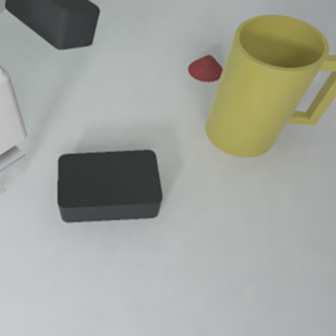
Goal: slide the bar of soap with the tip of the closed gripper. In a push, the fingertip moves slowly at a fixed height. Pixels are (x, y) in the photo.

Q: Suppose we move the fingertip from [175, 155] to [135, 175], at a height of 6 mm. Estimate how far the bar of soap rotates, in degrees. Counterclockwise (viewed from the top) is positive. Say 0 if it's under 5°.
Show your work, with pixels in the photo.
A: In the photo, it goes mostly left.
The center of mass is at [108, 185].
The push's line passes through the center of mass.
Pushing left, through the center of mass, slides it with almost no turn.
Answer: 0
